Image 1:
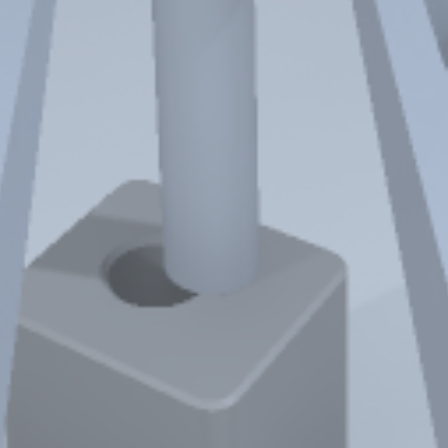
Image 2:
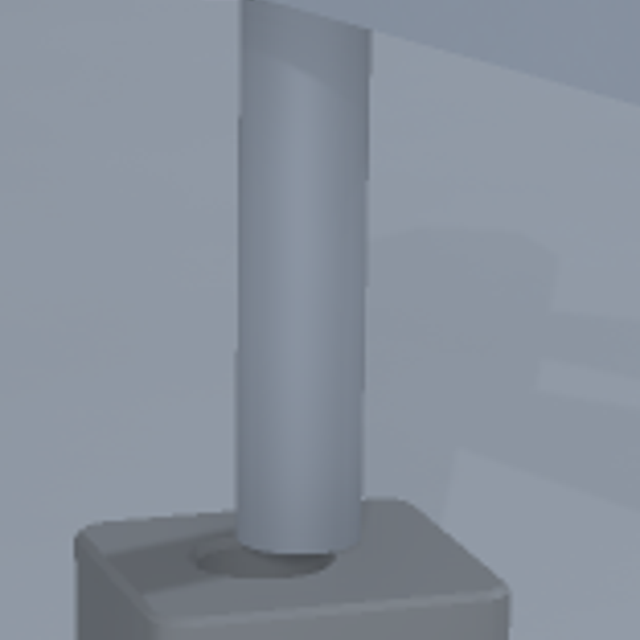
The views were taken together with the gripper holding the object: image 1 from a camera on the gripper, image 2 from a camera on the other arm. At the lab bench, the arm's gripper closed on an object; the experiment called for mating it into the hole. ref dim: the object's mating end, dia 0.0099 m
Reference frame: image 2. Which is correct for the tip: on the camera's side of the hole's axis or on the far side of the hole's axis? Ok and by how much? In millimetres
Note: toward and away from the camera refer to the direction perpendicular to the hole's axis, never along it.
far side, 5 mm
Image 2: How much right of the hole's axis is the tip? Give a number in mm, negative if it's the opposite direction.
3
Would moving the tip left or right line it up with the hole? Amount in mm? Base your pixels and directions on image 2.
left, 3 mm
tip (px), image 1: (211, 262)
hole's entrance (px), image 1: (156, 270)
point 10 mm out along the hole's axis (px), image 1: (152, 189)
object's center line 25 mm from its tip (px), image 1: (204, 53)
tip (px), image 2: (298, 535)
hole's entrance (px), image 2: (261, 556)
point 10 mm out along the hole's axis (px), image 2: (262, 432)
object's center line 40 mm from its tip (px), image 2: (305, 28)
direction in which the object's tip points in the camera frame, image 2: [0.01, 0.93, 0.36]
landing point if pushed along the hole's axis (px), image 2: (298, 537)
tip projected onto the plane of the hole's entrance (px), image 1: (211, 263)
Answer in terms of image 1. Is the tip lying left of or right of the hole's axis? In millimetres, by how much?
right, 6 mm
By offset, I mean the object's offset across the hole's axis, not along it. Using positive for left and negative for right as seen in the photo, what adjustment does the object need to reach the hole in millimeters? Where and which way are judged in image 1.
+6 mm
